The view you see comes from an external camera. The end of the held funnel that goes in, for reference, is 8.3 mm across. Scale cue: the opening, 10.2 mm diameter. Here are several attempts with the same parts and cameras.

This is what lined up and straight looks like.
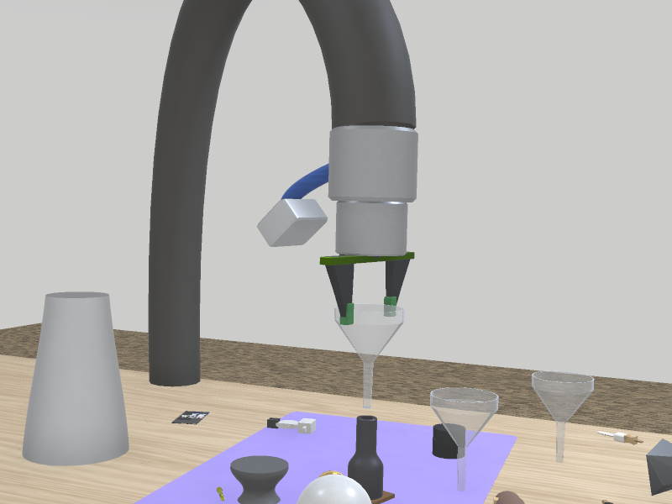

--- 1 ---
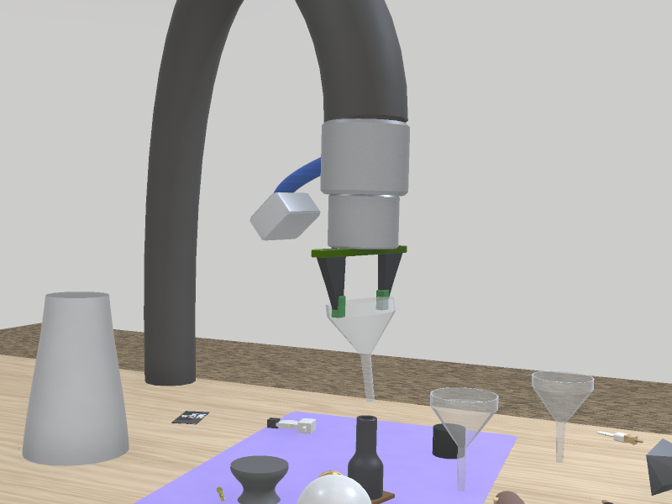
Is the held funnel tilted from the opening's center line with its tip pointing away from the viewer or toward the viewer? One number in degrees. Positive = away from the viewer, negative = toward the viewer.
-2.1
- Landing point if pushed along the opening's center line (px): [369, 417]
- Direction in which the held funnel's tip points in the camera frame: [0.10, 0.99, 0.01]

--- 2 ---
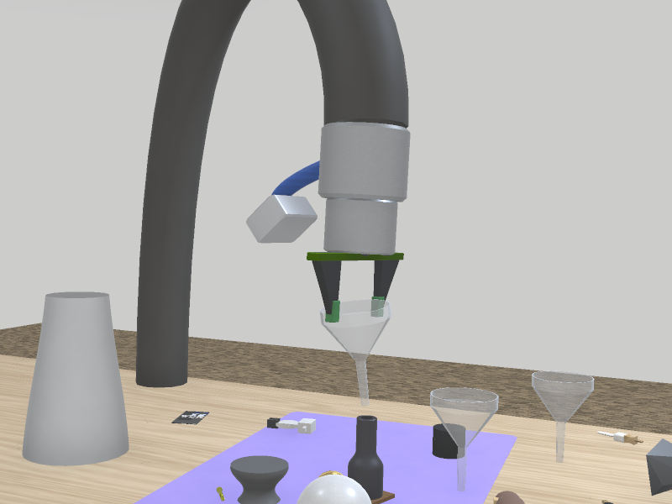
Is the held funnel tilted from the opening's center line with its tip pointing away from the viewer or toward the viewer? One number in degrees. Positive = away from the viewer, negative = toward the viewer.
4.5
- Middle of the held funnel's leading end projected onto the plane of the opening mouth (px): [364, 417]
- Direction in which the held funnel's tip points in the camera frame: [0.11, 0.99, 0.13]

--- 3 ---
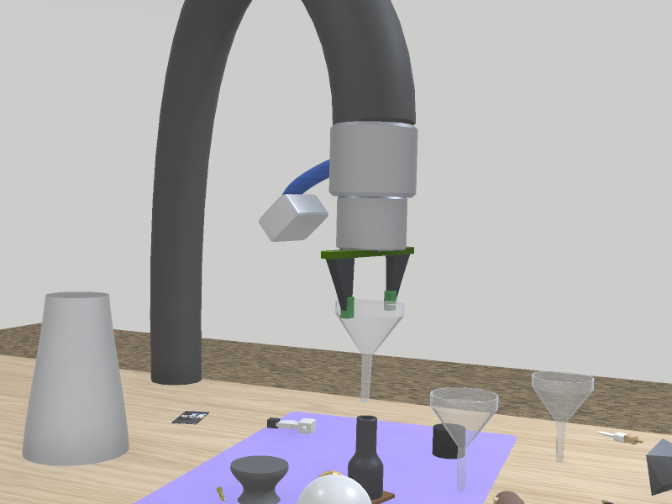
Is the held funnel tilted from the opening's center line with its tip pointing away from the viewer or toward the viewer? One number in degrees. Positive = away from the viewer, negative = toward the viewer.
-2.7
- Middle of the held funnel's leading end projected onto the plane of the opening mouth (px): [364, 416]
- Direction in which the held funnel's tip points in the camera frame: [-0.05, 1.00, 0.01]

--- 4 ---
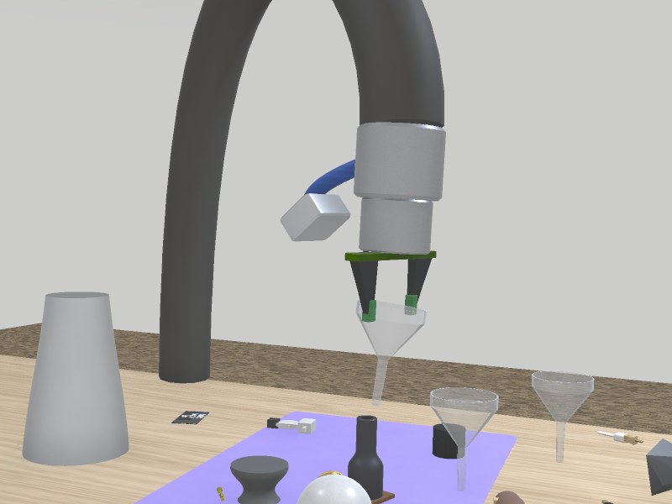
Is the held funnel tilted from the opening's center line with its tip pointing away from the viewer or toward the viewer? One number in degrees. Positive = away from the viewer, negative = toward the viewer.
-2.1
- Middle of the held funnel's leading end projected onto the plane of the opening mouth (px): [375, 418]
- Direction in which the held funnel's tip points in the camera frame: [-0.16, 0.99, 0.02]
